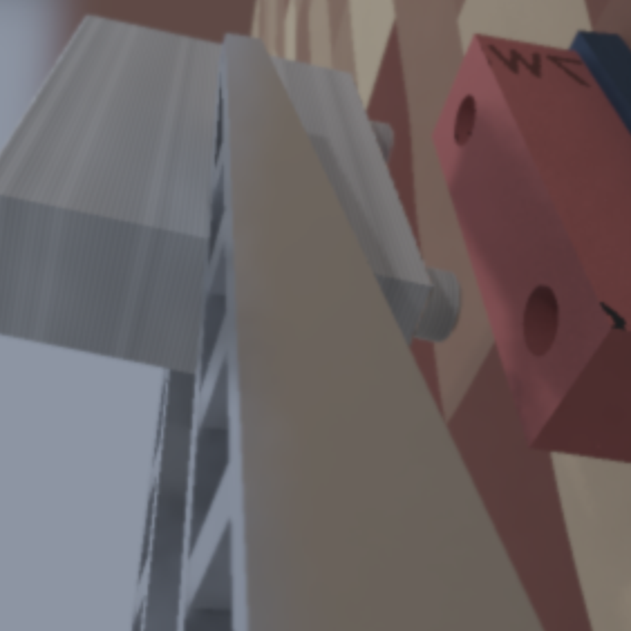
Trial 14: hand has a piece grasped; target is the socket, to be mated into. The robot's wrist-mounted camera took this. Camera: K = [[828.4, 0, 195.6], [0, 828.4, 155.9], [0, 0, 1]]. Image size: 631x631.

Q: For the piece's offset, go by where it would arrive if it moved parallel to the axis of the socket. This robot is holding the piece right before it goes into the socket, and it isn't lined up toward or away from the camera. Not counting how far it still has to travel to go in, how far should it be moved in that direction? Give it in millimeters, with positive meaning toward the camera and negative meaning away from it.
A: -3.8 mm
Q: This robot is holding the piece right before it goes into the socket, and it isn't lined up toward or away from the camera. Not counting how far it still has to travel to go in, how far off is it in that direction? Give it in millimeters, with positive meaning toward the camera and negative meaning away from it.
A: +3.8 mm
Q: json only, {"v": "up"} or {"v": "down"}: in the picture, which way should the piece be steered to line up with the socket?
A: {"v": "up"}
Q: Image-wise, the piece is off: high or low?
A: Low
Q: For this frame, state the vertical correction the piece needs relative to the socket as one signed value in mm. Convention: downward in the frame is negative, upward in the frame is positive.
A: +3.1 mm
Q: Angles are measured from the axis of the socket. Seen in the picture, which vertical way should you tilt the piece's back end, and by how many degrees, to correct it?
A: Down, 2.8°
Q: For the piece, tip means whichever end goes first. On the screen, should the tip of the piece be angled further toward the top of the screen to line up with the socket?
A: Yes
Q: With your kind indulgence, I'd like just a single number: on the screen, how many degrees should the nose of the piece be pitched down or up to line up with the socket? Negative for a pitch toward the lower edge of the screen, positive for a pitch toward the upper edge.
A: +2.8°
